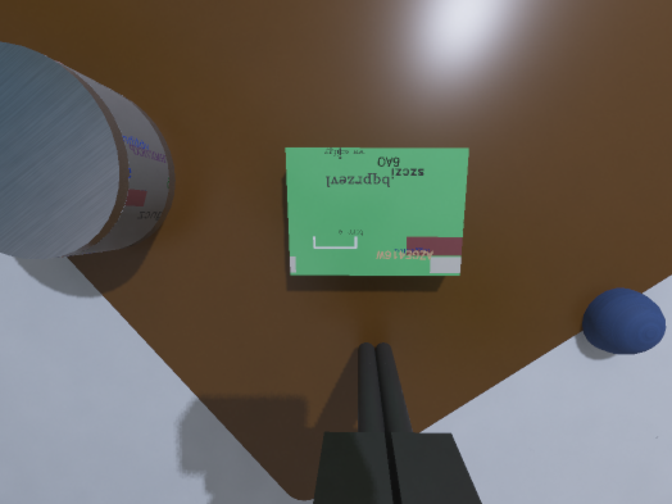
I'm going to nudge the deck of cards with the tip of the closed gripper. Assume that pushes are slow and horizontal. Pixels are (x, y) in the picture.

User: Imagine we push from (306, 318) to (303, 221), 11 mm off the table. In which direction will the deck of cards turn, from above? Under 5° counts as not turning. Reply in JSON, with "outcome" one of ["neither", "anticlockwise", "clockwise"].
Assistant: {"outcome": "clockwise"}
